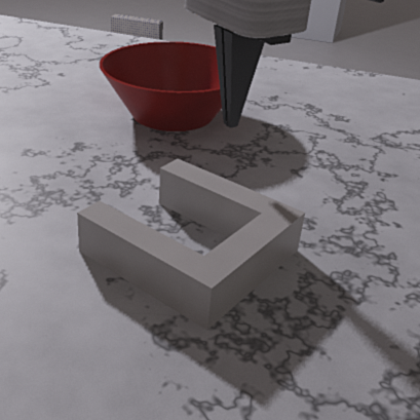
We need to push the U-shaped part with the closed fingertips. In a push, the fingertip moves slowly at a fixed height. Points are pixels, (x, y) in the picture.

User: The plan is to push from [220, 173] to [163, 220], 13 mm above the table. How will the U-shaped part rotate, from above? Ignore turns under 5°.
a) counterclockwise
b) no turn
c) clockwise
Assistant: a
